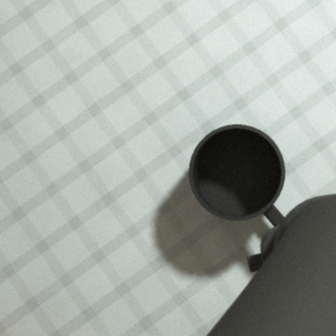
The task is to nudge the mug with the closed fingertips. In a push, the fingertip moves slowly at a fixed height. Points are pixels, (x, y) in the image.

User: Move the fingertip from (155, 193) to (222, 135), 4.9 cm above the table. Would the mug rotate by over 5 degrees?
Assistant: Yes.
